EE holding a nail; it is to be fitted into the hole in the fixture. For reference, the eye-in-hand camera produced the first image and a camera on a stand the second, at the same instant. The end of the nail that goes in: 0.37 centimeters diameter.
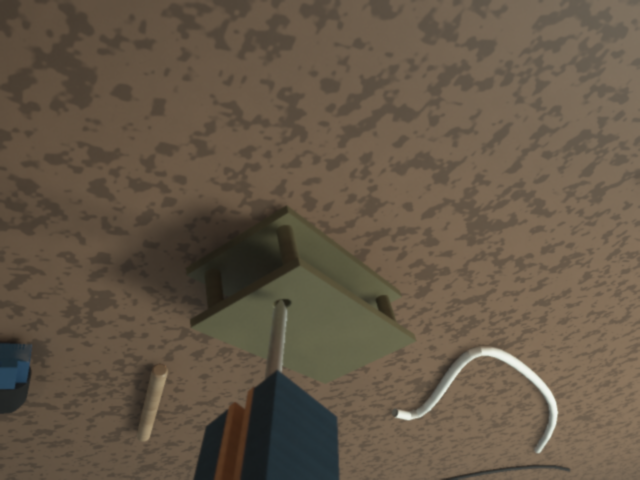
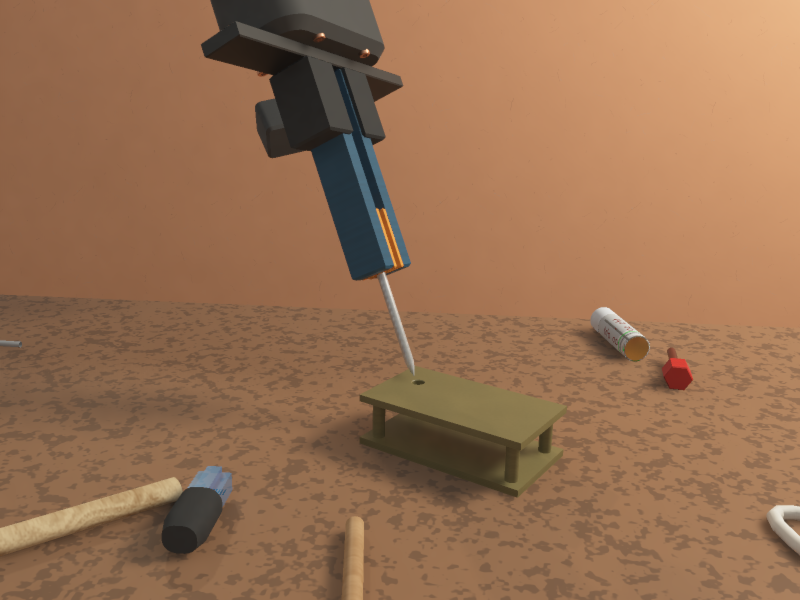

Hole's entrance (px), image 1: (281, 304)
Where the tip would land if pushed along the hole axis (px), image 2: (413, 378)
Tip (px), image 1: (281, 300)
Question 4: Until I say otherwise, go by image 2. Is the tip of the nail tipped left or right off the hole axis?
Right
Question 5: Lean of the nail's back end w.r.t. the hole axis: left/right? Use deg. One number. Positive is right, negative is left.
-19
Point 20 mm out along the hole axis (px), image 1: (293, 368)
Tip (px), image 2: (414, 375)
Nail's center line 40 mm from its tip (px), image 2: (384, 284)
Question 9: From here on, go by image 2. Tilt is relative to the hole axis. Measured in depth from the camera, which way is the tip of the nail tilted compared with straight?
Toward the camera
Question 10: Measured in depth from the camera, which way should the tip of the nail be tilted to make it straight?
Away from the camera
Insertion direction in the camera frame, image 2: [-0.02, 0.96, 0.28]
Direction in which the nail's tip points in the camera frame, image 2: [0.31, 0.95, -0.09]
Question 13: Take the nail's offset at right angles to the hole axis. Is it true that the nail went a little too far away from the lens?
Yes
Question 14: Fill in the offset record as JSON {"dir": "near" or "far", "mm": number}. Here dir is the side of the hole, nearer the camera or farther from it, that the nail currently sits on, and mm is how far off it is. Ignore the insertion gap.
{"dir": "far", "mm": 3.8}
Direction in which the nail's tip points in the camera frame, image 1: [0.00, -0.45, 0.89]
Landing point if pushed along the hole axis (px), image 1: (280, 296)
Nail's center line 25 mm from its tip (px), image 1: (275, 357)
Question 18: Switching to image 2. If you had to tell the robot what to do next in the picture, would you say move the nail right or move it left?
I'd say move it right.
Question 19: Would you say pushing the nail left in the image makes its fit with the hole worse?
Yes
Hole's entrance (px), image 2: (418, 382)
